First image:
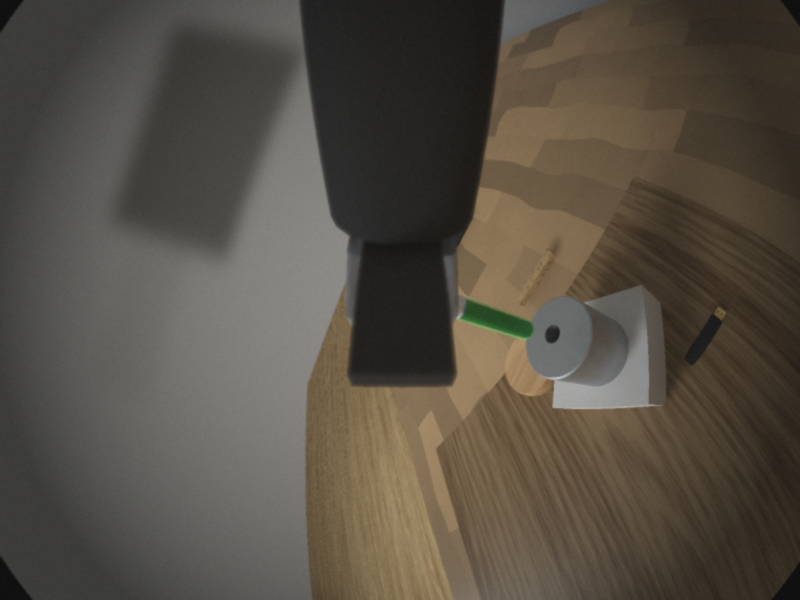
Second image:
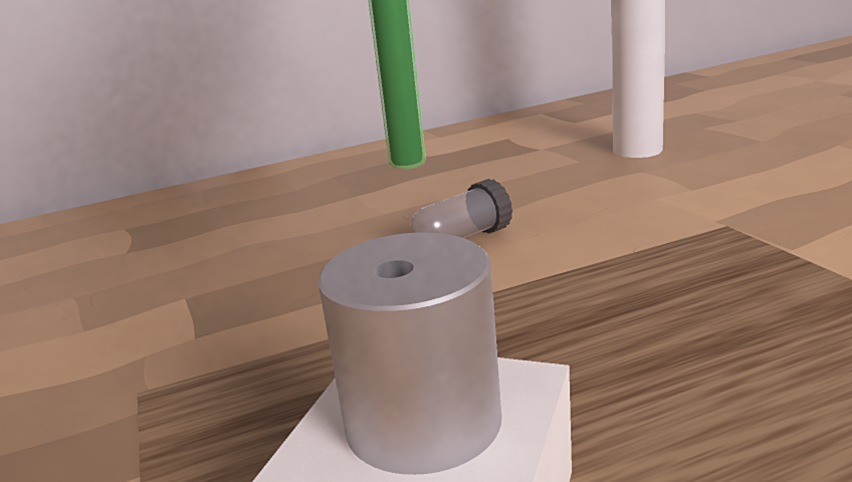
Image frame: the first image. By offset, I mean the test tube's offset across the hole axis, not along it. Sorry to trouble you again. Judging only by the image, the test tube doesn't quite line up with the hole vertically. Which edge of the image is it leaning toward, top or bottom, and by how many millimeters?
Bottom, 2.4 mm
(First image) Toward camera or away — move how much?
7.7 mm away from the camera.
